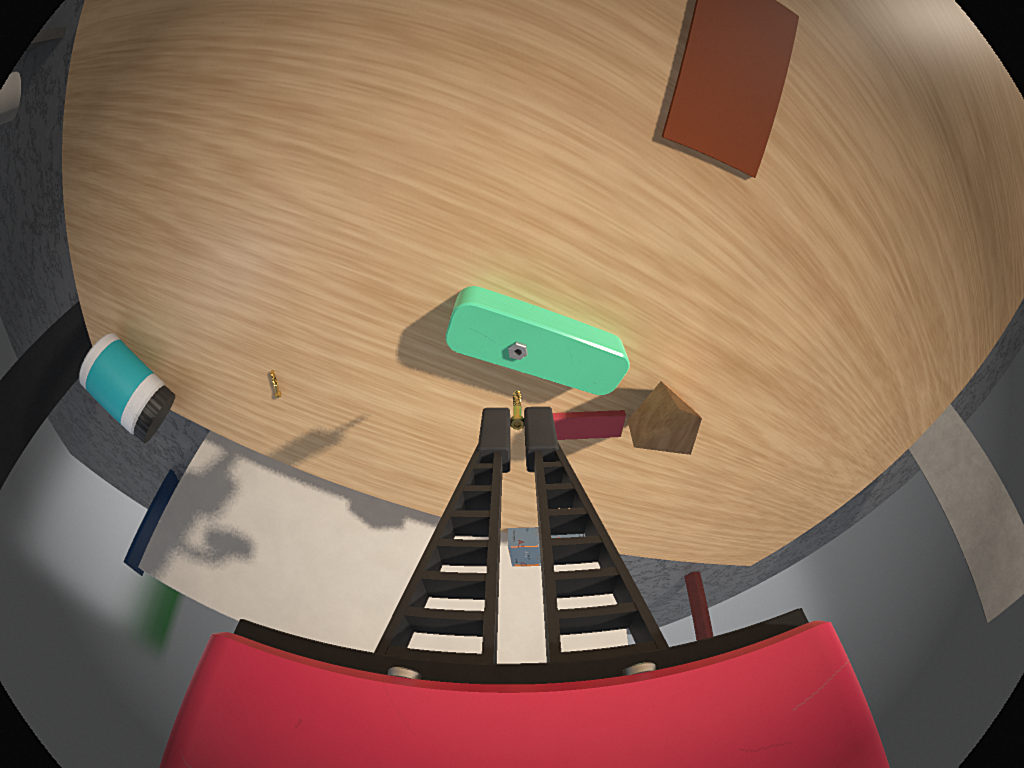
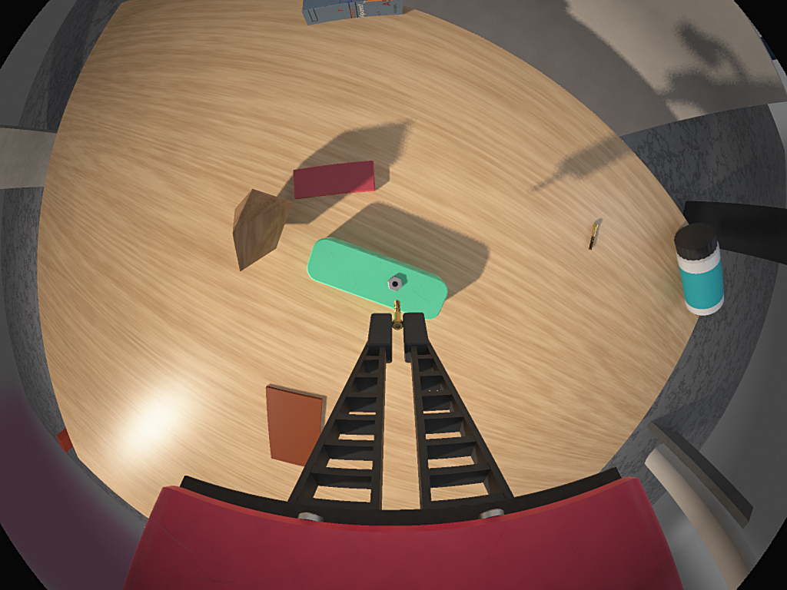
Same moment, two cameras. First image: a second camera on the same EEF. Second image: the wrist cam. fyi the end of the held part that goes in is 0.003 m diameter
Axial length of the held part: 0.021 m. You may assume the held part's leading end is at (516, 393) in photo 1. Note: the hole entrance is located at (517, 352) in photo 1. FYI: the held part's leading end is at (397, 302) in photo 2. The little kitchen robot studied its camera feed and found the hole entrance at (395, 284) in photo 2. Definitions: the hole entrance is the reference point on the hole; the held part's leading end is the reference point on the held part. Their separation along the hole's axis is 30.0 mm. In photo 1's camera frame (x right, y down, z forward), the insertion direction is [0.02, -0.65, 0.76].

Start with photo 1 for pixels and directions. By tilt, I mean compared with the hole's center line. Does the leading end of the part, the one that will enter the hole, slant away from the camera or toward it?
away
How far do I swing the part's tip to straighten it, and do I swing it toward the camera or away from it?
13°, toward the camera
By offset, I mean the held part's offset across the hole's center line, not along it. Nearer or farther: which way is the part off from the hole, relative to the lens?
Nearer
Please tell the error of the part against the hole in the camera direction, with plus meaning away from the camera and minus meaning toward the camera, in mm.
-3 mm
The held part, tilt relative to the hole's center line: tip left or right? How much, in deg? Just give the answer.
left, 1°
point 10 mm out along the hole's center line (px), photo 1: (517, 366)
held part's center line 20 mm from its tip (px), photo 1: (517, 423)
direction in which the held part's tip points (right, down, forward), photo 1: [0.01, -0.46, 0.89]
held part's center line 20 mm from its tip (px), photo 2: (397, 325)
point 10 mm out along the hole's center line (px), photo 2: (395, 287)
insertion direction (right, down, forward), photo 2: [-0.01, -0.25, 0.97]
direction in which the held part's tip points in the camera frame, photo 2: [0.01, -0.46, 0.89]
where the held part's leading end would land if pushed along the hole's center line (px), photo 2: (395, 288)
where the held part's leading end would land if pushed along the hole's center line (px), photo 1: (517, 347)
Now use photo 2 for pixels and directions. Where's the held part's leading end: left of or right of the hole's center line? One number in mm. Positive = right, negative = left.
0
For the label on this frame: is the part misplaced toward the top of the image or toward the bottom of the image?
Bottom
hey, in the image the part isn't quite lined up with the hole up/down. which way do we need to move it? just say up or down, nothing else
up
